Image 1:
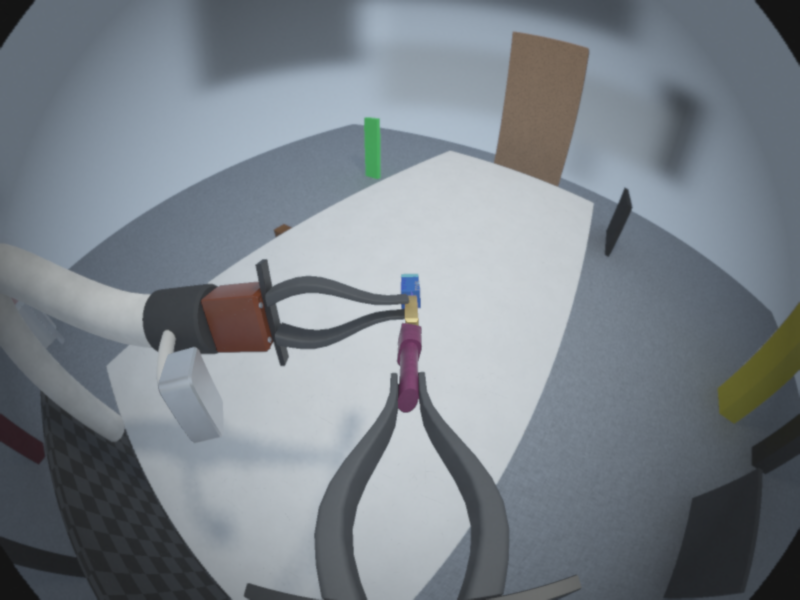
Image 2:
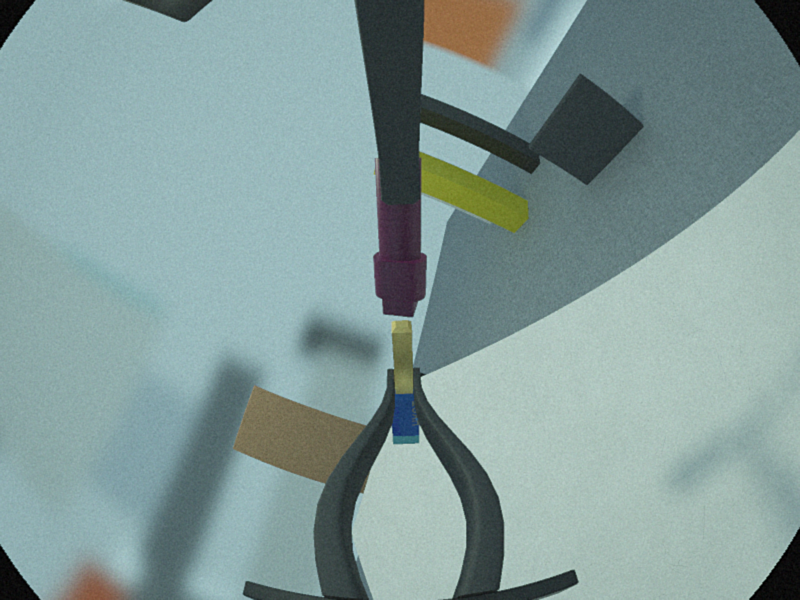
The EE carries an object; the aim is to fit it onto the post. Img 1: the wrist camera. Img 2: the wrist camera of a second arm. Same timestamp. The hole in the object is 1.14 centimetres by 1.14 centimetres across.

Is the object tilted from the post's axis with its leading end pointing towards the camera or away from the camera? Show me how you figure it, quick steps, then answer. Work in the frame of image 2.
If it were straight, the object would be seen about 59° from end-on
It's seen about 58° from end-on
Its back end leans 59 - 58 = 1° towards the camera, so its leading end points away from the camera
Answer: Away
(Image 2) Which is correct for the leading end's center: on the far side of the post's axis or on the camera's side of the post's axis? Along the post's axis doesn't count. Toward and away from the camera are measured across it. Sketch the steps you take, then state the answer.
Image 2: leading end at (400, 308), post at (401, 323)
Image 1: leading end at (409, 332), post at (412, 325)
Let g be the gap along the axis, d the offset away from image 2's camera, and s the offset to the right in image 2
s ≈ 0.0 mm
In image 2 it looks 7.7 mm out along the axis: 0.83 g + 0.56 d = 7.7
In image 1 it looks -1.9 mm across the axis (right is positive): 1.0 d - 0.02 s = -1.9
Solving: g = 10.6 mm, d = -1.9 mm
Answer: Camera's side
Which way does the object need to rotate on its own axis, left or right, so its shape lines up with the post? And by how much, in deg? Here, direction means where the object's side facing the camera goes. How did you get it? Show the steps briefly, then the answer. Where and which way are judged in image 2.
Across its leading end, its midline runs from (386, 306) to (416, 309)
Matched to the post, that would run from (385, 308) to (416, 307)
So it's rolled about 13° left
Answer: Right, 13 degrees
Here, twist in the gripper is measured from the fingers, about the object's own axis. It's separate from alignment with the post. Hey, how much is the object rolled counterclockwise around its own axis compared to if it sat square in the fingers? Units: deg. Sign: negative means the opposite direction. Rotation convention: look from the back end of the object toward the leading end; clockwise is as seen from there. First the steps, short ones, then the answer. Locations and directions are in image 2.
Across its leading end, its midline runs from (386, 306) to (416, 309)
Square in the fingers, that would run from (385, 308) to (416, 307)
So it's rolled about 13° clockwise
Answer: -13
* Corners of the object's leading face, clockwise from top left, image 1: (401, 322), (422, 325), (417, 342), (397, 339)
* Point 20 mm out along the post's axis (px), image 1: (412, 339)
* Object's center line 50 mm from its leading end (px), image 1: (408, 376)
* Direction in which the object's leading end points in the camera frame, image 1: [0.06, -0.41, 0.91]
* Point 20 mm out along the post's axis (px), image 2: (400, 289)
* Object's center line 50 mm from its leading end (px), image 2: (398, 206)
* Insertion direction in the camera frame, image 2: [0.05, 0.88, 0.48]
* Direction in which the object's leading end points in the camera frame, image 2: [0.03, 0.86, 0.50]
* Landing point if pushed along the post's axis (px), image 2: (401, 325)
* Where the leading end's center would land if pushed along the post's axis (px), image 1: (409, 325)
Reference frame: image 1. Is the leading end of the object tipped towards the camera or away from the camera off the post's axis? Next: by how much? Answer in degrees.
Towards, 1 degree
